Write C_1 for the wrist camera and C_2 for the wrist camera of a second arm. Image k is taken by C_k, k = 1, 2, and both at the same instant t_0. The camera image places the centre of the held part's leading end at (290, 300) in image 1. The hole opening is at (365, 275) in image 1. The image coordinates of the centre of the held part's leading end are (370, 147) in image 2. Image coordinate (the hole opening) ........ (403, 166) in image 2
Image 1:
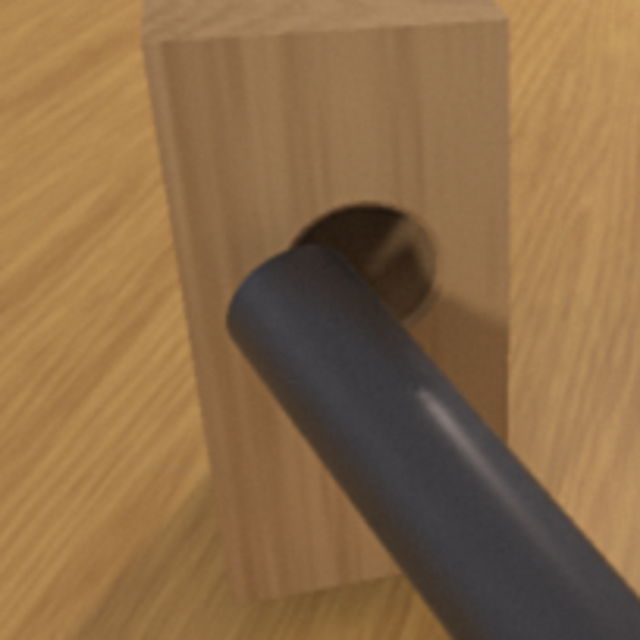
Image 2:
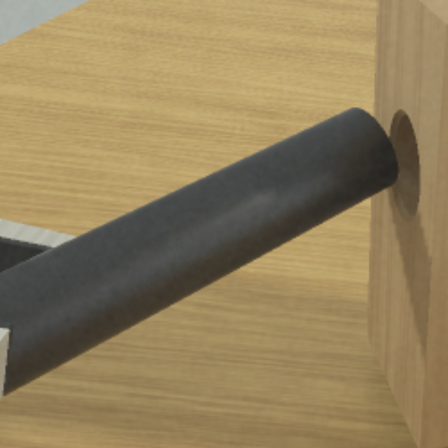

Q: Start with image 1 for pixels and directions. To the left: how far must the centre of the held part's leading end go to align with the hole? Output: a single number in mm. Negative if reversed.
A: -12.0
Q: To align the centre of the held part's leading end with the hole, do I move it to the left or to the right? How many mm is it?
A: Right, 12.0 mm
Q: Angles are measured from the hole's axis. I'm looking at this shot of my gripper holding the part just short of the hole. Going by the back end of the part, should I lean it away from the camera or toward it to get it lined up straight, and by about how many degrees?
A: Toward the camera, 17°
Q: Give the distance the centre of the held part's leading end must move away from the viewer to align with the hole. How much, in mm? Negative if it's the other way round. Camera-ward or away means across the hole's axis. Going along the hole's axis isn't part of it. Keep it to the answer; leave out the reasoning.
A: 1.5
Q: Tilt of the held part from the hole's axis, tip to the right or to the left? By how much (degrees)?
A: Left, 19°
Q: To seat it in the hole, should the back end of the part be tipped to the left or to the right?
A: left
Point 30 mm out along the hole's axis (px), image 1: (398, 381)
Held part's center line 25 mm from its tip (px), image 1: (376, 407)
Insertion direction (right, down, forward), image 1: [-0.30, -0.47, 0.83]
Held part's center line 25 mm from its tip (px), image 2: (280, 193)
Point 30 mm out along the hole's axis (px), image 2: (268, 175)
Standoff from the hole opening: 4.6 mm
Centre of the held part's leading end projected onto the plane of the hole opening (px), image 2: (389, 146)
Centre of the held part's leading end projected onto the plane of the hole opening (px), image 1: (287, 285)
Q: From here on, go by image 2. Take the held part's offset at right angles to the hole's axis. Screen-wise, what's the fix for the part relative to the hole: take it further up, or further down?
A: Take it further down on the screen.
